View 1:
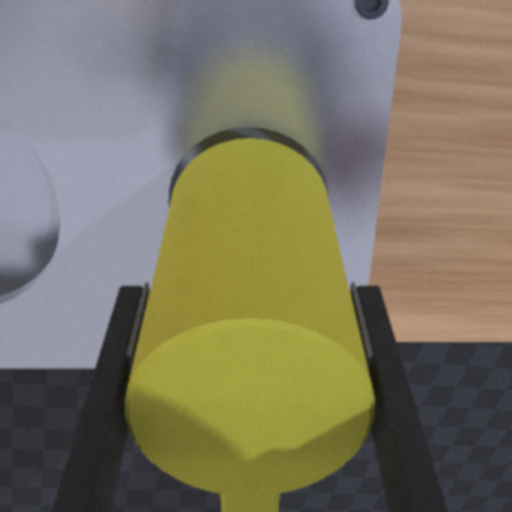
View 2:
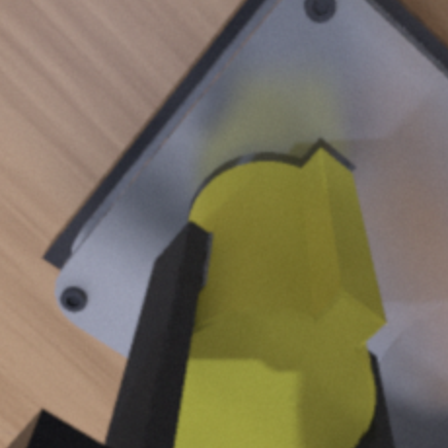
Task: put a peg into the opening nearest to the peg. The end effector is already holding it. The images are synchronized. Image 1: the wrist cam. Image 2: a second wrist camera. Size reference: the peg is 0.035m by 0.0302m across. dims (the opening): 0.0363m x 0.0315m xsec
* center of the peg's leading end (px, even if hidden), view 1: (250, 211)
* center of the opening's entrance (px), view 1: (248, 203)
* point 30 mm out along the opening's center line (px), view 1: (248, 293)
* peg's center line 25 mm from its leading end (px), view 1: (250, 287)
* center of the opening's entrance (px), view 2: (267, 228)
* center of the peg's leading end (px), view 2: (266, 234)
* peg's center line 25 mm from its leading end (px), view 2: (265, 301)
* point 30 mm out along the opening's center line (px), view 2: (266, 308)
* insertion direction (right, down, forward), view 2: [-0.02, -0.50, 0.87]
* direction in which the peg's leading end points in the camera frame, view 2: [-0.02, -0.50, 0.87]
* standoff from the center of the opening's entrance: 0.0032 m
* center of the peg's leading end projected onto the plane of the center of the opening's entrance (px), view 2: (266, 227)
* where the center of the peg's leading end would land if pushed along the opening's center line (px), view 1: (250, 203)
